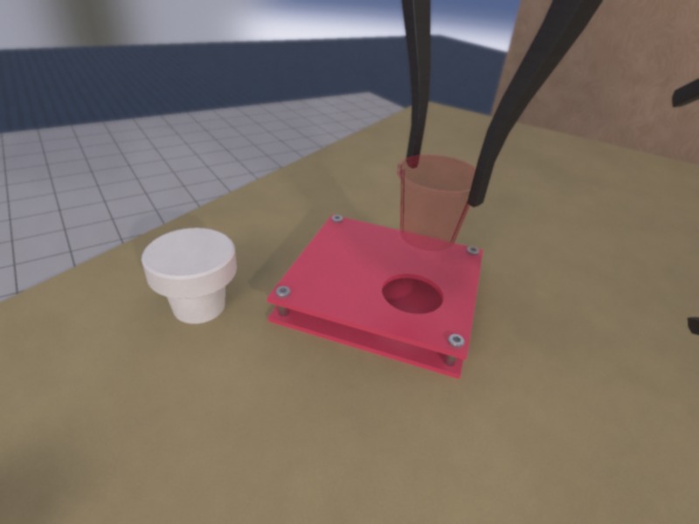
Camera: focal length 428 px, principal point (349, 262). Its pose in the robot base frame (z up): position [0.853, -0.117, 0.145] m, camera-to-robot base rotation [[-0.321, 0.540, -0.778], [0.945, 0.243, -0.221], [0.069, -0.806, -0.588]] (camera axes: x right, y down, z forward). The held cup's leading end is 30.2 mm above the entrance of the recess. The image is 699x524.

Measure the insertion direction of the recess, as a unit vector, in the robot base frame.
[0.00, 0.00, -1.00]
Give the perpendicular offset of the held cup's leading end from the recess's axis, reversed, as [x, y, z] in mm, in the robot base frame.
[4.8, -0.9, 0.0]
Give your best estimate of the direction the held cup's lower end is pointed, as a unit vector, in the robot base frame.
[-0.02, 0.00, -1.00]
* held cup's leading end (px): (427, 235)
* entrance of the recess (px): (412, 292)
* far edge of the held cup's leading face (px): (430, 221)
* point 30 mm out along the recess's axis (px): (423, 240)
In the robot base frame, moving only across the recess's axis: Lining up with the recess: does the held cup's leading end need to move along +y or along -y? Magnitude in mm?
-y, 0.9 mm
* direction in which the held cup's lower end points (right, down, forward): [-0.06, 0.79, 0.61]
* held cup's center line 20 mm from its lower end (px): (435, 194)
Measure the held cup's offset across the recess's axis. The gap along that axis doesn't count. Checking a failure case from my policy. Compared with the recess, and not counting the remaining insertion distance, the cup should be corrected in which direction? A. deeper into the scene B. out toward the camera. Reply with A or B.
B
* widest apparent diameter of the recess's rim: 62 px
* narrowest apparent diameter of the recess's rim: 39 px
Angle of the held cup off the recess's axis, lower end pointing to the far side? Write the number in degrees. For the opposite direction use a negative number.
+1.3
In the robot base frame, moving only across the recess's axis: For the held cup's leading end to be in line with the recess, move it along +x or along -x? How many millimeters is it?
+x, 4.8 mm
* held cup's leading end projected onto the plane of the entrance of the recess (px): (416, 287)
